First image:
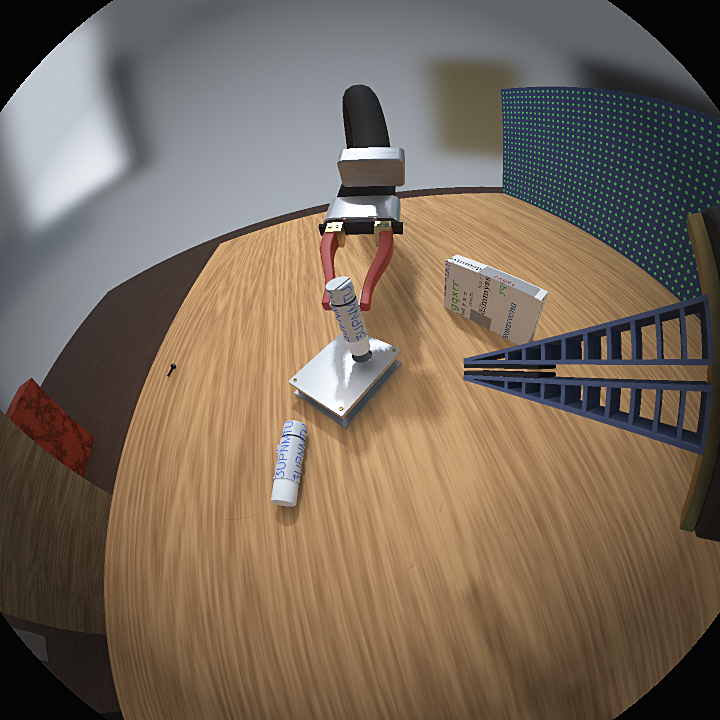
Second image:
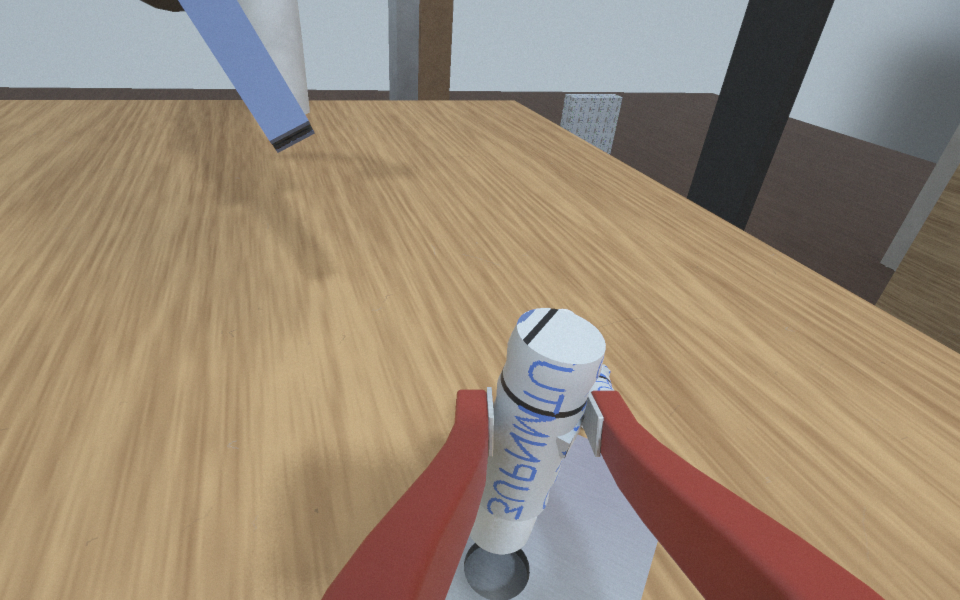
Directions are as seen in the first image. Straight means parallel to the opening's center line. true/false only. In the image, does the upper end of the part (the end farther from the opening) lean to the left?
true
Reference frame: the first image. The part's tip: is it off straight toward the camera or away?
Toward, by 1.6°.
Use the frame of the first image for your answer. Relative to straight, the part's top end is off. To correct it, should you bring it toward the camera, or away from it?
toward
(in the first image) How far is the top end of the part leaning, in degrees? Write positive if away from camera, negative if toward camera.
+1.6°
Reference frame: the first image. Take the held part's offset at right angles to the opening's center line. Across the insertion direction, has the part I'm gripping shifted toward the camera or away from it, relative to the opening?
It has shifted toward the camera.
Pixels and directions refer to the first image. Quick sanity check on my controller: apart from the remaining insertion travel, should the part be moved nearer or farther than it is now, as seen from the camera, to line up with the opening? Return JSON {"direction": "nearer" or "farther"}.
{"direction": "farther"}
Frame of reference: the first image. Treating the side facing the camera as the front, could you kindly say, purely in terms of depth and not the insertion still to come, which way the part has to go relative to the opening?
Toward the back
